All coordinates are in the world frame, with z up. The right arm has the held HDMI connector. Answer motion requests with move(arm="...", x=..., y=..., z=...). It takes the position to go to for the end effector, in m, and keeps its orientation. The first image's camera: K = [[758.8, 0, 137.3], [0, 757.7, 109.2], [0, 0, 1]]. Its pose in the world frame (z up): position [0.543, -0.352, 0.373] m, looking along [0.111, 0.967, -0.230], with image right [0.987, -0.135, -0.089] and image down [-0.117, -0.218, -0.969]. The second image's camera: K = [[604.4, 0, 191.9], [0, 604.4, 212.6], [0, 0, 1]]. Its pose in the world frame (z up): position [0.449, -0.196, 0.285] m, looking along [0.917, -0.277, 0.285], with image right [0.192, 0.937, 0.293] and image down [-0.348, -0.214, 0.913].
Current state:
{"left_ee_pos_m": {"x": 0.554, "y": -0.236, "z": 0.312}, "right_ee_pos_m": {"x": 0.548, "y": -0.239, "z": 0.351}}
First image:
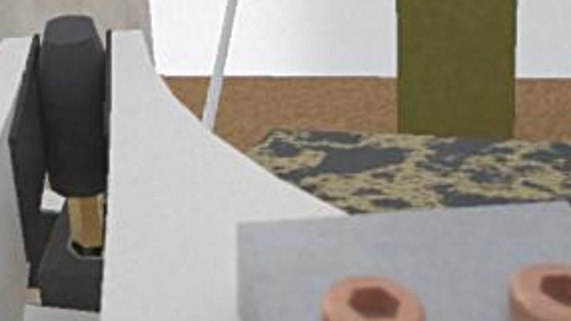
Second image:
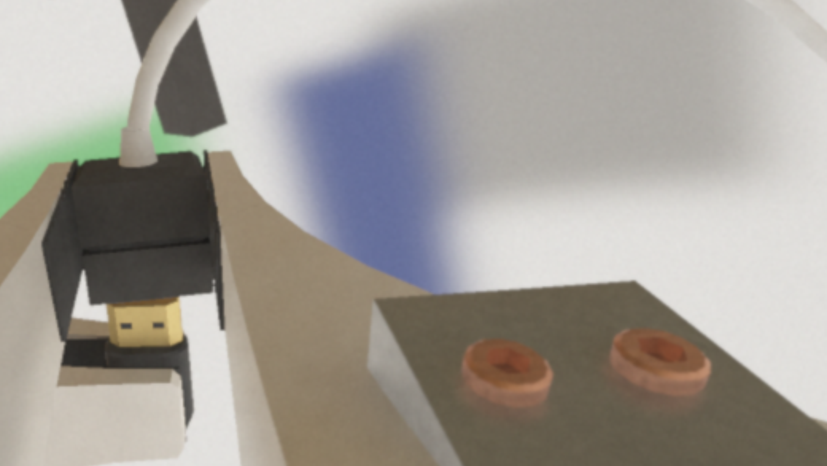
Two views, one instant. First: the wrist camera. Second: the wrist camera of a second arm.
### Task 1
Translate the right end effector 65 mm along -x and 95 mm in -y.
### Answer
move(arm="right", x=0.483, y=-0.334, z=0.351)
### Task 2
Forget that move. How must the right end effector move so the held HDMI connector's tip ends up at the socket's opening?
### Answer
move(arm="right", x=0.549, y=-0.236, z=0.349)
